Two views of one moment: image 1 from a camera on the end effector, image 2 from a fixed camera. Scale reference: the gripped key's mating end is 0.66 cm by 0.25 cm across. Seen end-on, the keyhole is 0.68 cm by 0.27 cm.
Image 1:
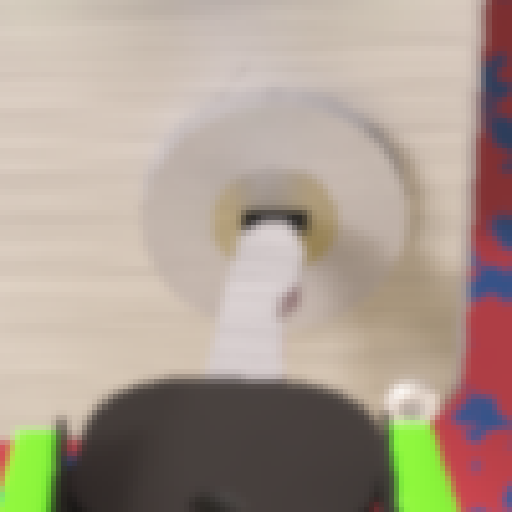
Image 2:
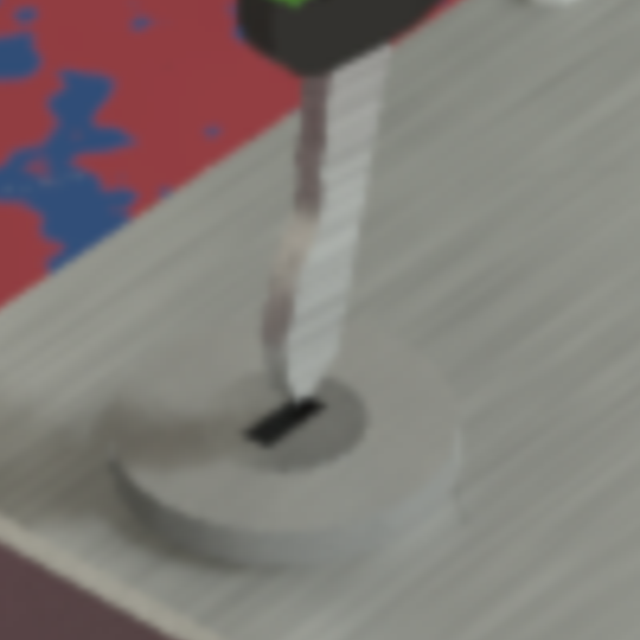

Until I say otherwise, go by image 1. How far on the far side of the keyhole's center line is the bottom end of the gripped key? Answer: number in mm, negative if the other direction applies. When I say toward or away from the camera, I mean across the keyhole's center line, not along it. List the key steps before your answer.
Image 1: tip at [276, 233], keyhole at [274, 222]
Image 2: tip at [290, 389], keyhole at [284, 420]
Let g be the gap along the axis, d the offset away from image 1's camera, and s the offset to the right in image 1
s ≈ 0.1 mm
In image 1 it looks 1.1 mm out along the axis: 0.53 g + 0.85 d = 1.1
In image 2 it looks 2.3 mm out along the axis: 0.79 g + 0.39 d - 0.47 s = 2.3
Solving: g = 3.4 mm, d = -0.8 mm
So: -0.8
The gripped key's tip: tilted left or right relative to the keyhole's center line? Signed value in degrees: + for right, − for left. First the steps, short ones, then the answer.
Tip at [276, 233]
30 mm back along its center line: [243, 390]
If it were straight, that would be at [287, 420]
The difference has a component of 42.0 px left
At about 11.74 px/mm, that's 42.0 / 11.74 = 3.6 mm
Its rear end leans asin(3.6 / 30) = 7° that way, so its tip points right
So: 7
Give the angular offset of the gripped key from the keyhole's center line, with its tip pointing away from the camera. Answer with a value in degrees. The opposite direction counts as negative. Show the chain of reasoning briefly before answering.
Tip at [276, 233]
30 mm back along its center line: [243, 390]
If it were straight, that would be at [287, 420]
The difference has a component of 29.6 px closer to the camera
At about 9.4 px/mm, that's 29.6 / 9.4 = 3.1 mm
Its rear end leans asin(3.1 / 30) = 6° that way, so its tip points farther from the camera
So: 6
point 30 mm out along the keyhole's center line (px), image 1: [286, 404]
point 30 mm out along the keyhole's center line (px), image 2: [275, 90]
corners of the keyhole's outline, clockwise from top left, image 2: [240, 434], [300, 392], [328, 406], [267, 449]
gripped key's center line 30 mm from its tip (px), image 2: [348, 52]
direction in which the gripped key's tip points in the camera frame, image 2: [-0.14, 0.78, 0.61]
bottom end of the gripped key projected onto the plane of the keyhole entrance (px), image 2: [291, 424]
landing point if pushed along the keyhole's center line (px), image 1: [275, 215]
